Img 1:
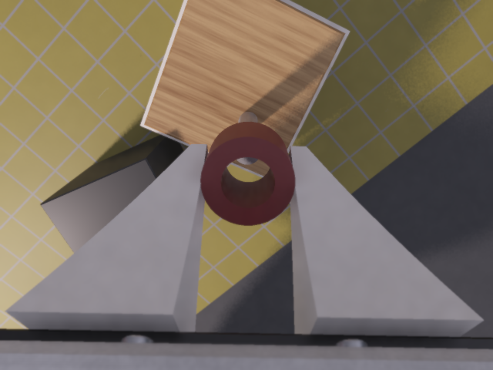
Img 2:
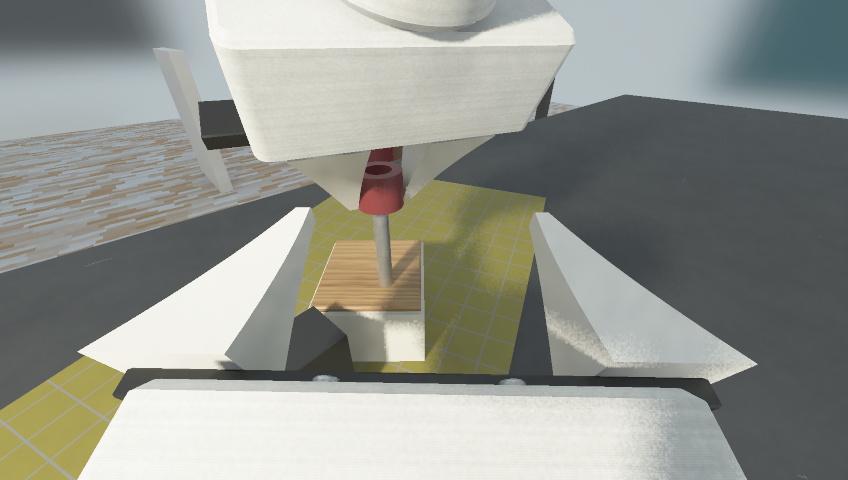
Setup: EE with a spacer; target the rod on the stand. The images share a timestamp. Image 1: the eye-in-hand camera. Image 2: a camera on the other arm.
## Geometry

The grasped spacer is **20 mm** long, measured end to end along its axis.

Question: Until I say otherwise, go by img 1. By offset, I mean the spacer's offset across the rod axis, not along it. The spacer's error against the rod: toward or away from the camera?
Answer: Away
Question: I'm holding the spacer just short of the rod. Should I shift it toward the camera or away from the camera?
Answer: I should shift it toward the camera.
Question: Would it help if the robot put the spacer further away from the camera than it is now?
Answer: No
